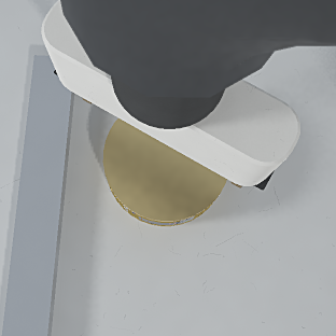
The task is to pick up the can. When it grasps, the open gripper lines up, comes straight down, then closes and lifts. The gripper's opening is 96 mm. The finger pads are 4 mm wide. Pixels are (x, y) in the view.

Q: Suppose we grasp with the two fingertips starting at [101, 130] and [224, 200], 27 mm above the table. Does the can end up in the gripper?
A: Yes.
